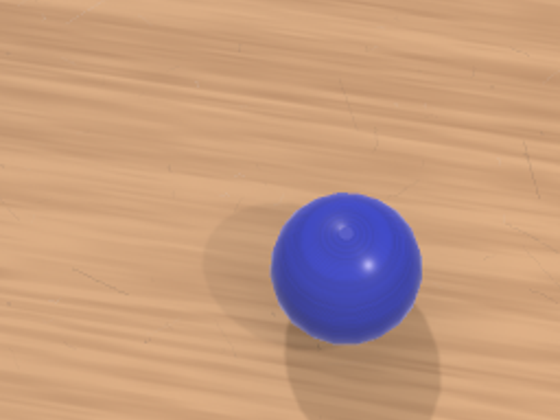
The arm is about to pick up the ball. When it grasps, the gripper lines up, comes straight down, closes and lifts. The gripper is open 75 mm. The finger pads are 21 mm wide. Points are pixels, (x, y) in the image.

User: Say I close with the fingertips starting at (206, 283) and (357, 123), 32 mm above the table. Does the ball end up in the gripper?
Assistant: No
